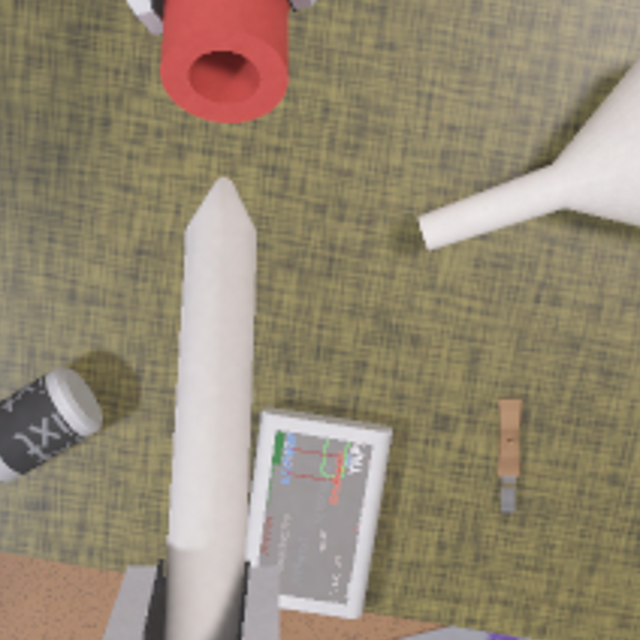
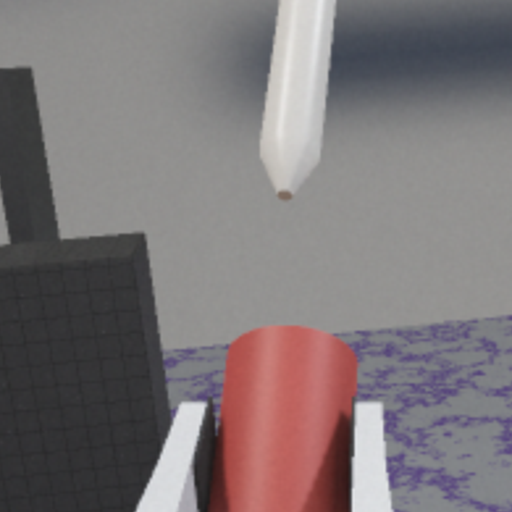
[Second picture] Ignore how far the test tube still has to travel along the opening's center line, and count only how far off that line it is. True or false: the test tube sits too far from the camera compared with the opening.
False
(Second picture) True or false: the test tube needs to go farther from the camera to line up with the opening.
True
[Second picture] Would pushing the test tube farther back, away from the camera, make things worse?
No
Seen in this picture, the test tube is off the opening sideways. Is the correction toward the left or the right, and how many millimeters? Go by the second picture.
Toward the right, 4 mm
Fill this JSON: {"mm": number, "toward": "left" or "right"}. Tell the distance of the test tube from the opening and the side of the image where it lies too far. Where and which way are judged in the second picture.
{"mm": 4, "toward": "left"}
